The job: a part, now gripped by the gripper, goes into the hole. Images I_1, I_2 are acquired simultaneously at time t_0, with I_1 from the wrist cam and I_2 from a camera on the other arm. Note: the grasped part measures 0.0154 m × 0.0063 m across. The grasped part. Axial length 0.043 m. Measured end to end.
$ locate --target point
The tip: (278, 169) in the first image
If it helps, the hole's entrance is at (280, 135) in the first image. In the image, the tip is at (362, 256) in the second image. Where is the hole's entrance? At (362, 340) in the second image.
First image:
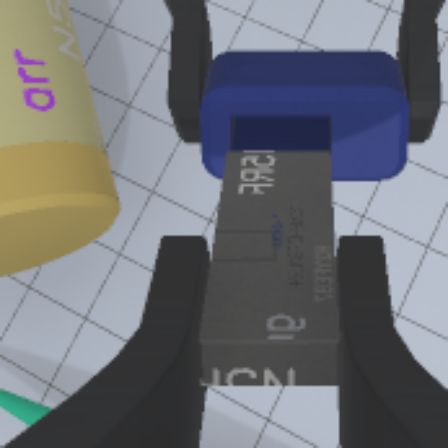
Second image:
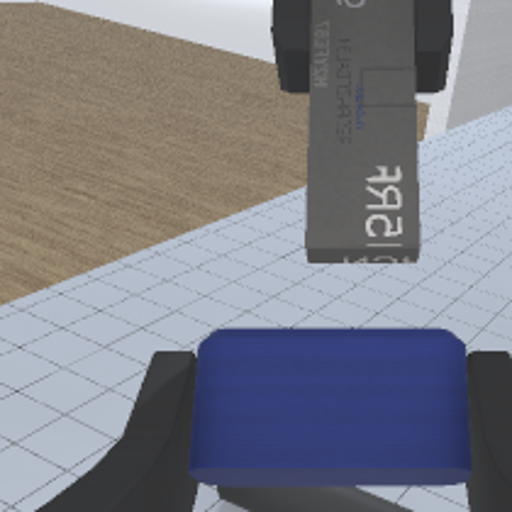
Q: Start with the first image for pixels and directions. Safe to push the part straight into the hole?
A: Yes. It's lined up and straight, so guide it straight in.
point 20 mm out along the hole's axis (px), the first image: (277, 200)
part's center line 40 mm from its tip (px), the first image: (270, 346)
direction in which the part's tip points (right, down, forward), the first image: [-0.01, -0.35, 0.94]
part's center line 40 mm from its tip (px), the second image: (362, 11)
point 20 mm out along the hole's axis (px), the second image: (362, 198)
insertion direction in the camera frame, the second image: [0.00, 0.88, -0.47]
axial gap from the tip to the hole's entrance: 11.5 mm
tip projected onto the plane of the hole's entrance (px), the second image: (362, 340)
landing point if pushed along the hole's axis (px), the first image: (280, 133)
